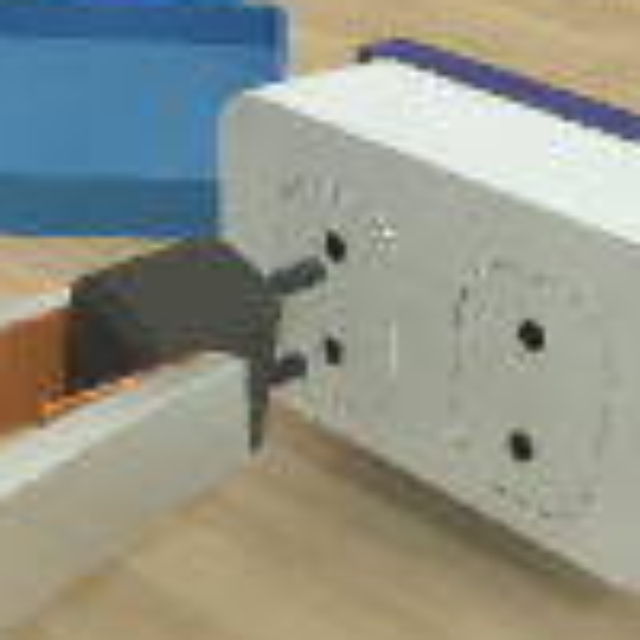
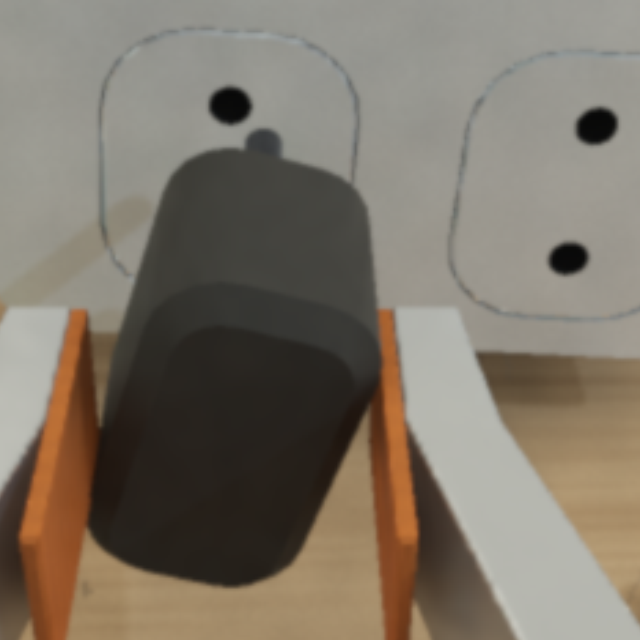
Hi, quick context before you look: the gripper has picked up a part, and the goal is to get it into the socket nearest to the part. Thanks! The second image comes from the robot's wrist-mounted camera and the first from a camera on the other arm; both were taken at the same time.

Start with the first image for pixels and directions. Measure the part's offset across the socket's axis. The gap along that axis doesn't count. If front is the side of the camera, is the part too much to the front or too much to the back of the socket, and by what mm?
Too much to the front, 1.3 mm.

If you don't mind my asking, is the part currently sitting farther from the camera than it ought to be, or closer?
closer

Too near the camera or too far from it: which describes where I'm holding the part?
Too near the camera.

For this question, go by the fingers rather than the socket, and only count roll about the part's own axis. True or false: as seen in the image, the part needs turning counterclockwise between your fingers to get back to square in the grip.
True

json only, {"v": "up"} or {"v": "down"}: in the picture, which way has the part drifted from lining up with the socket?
{"v": "down"}

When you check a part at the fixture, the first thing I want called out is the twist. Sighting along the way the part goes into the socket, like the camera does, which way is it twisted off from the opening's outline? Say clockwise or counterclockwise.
clockwise

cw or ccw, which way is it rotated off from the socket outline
cw
